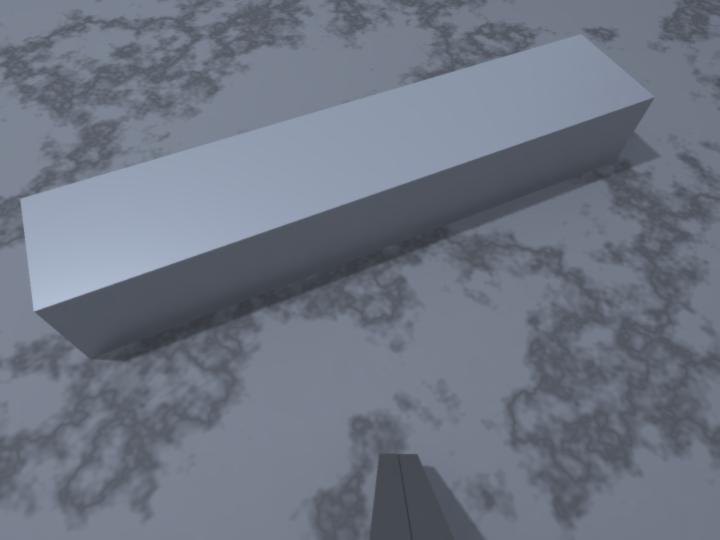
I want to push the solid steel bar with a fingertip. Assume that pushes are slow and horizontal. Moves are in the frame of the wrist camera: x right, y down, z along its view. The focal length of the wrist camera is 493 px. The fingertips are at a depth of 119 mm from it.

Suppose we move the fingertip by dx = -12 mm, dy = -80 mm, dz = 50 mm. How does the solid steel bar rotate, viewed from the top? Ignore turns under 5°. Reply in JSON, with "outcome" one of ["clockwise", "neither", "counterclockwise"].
{"outcome": "clockwise"}
